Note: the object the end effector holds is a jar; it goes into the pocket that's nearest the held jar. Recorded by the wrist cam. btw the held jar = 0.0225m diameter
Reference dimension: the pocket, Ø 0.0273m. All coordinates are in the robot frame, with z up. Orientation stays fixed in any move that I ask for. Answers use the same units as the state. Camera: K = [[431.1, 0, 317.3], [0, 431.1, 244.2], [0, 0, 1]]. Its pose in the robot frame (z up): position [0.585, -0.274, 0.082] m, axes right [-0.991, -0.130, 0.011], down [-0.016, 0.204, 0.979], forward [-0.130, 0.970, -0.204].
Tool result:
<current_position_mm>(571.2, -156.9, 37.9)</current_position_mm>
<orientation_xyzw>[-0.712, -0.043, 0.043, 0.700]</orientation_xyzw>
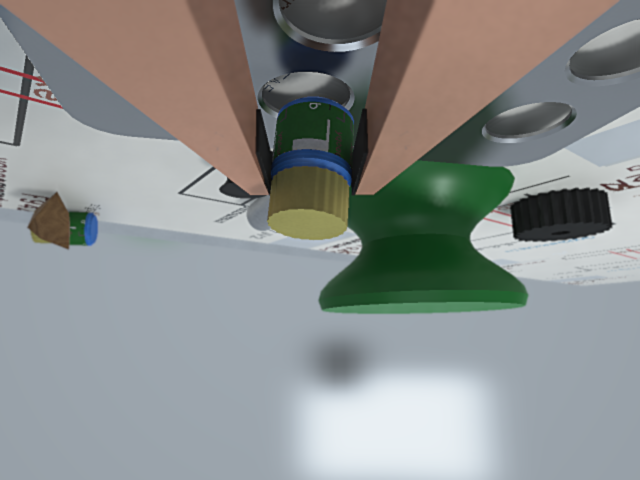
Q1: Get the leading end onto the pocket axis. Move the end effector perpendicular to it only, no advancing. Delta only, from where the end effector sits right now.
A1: (2.3, 5.4, 0.0)
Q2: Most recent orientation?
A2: [-0.712, -0.043, 0.043, 0.700]
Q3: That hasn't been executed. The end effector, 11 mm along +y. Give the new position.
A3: (571.2, -145.9, 37.9)
